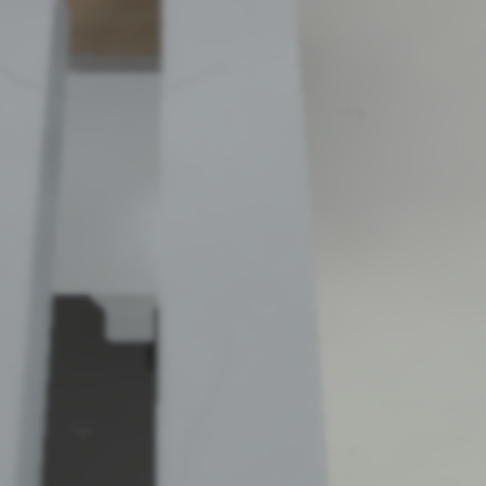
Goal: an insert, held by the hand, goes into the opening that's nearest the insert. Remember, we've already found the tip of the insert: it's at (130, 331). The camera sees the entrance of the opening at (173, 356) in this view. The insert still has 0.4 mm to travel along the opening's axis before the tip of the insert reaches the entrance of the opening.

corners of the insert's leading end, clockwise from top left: (111, 322), (151, 322), (150, 340), (110, 340)
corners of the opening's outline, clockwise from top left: (147, 341), (199, 341), (199, 371), (146, 370)
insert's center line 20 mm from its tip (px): (125, 214)
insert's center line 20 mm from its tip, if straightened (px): (127, 250)
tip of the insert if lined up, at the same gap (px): (173, 354)
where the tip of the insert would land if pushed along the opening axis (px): (131, 332)

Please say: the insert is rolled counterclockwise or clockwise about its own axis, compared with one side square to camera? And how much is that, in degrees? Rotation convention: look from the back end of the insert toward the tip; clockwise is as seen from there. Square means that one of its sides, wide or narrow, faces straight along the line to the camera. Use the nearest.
3 degrees clockwise

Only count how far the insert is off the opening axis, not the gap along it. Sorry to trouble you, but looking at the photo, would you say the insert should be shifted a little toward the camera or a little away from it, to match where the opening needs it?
toward

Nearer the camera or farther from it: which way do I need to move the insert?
Nearer the camera.

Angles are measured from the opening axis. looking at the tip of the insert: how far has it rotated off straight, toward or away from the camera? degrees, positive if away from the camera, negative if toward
-11°

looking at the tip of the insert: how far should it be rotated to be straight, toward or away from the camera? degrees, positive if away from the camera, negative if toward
+11°

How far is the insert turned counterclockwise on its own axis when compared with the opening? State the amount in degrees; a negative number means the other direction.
0

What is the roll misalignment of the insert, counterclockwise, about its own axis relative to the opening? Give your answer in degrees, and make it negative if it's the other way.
0
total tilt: 11 degrees
